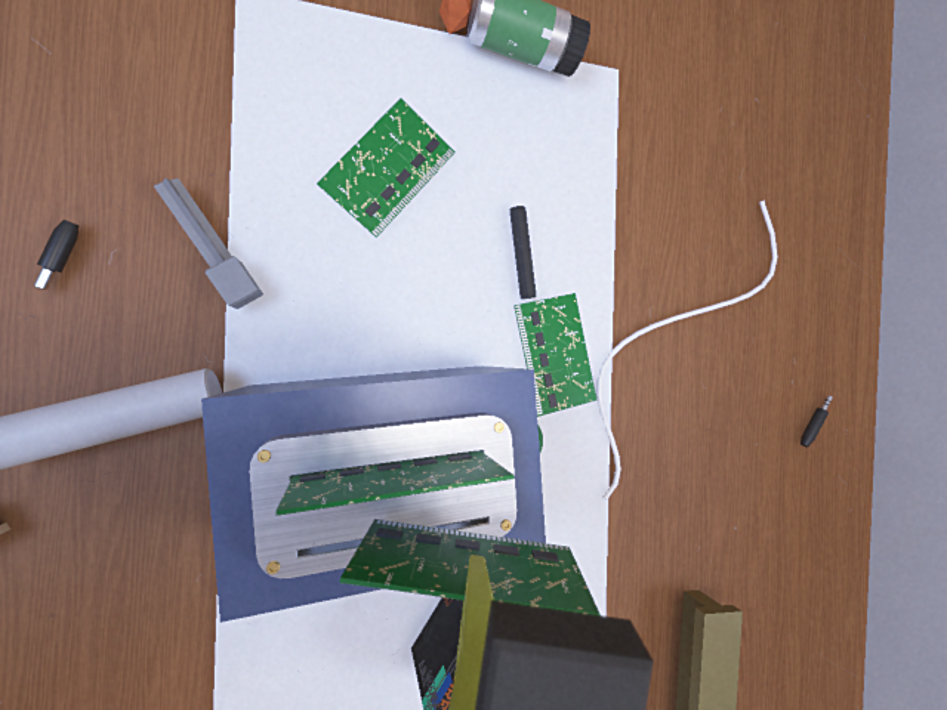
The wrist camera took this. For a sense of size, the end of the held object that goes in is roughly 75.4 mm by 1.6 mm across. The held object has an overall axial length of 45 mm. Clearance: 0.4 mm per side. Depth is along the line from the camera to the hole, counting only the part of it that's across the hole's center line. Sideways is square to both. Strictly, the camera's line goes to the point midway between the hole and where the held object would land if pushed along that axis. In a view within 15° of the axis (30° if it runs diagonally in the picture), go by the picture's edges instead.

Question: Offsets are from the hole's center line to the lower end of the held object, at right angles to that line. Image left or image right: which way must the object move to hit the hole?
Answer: Image left
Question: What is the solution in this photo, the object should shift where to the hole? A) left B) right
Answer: A
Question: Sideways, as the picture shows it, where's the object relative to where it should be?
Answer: Too far right
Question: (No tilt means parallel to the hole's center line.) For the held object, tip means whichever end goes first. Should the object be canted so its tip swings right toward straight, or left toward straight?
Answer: Left
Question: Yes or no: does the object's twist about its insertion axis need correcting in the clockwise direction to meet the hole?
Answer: No
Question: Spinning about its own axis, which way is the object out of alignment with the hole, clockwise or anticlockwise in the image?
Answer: It's out clockwise.
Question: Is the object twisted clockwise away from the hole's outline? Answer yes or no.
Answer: Yes
